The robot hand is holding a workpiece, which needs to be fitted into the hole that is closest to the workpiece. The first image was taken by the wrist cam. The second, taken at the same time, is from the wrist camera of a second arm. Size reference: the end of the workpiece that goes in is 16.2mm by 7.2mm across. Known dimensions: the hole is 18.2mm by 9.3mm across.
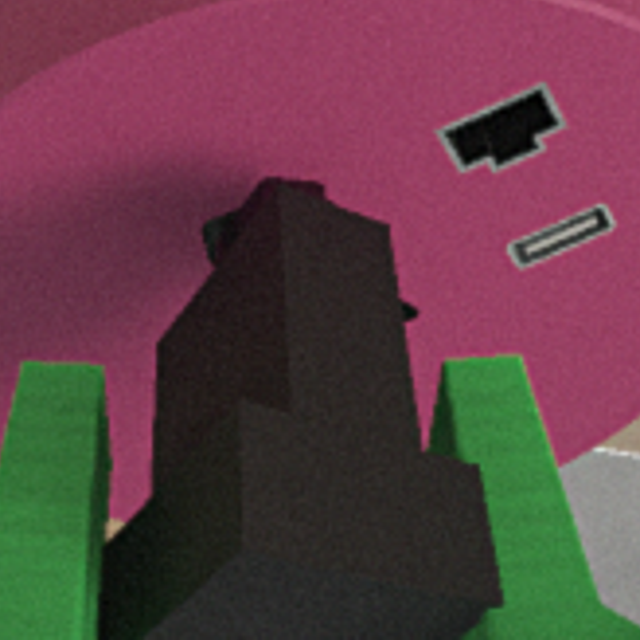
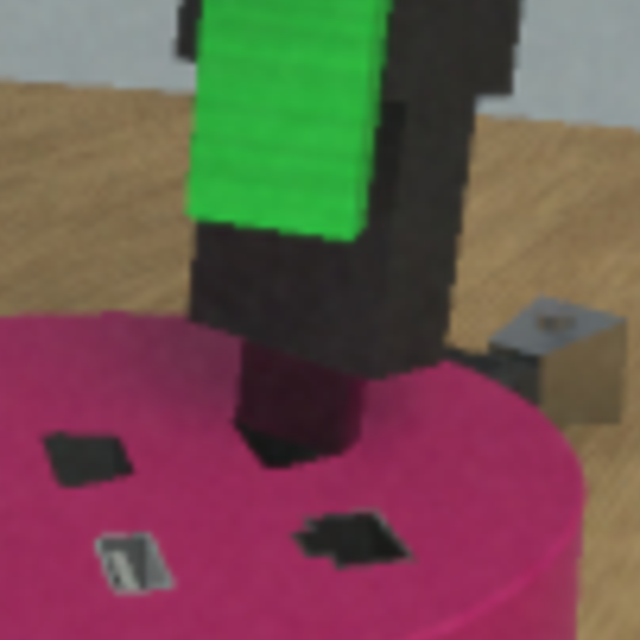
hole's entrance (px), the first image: (267, 226)
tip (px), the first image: (265, 217)
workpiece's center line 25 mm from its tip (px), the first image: (272, 381)
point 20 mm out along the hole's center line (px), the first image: (284, 362)
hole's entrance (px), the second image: (283, 439)
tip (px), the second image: (303, 434)
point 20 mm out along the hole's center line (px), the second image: (283, 275)
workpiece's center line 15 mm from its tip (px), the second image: (316, 311)
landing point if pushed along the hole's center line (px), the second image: (303, 440)
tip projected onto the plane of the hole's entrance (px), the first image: (265, 213)

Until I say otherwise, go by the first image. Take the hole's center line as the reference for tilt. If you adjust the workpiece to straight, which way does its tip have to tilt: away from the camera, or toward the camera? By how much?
Toward the camera, 5 degrees

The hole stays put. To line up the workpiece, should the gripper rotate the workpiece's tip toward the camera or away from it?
Rotate the tip 5° toward the camera.

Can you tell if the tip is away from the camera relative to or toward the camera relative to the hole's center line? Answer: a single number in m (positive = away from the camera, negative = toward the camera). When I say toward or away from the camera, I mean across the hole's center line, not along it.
-0.0023

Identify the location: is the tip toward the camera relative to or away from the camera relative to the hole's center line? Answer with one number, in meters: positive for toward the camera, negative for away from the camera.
0.0023

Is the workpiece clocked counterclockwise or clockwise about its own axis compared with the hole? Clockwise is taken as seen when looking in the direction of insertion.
counterclockwise

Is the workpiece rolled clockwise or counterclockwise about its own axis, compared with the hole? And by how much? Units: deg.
35° counterclockwise

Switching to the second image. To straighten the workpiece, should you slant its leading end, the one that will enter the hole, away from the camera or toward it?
away

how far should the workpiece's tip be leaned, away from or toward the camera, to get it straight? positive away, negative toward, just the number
+2°
